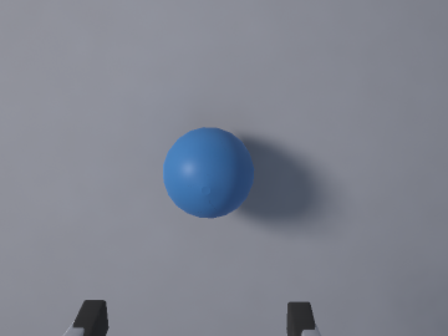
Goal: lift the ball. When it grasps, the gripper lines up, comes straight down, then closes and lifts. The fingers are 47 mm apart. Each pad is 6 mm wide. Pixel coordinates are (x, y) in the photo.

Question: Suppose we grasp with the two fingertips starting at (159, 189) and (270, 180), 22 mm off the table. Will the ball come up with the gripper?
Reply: Yes.
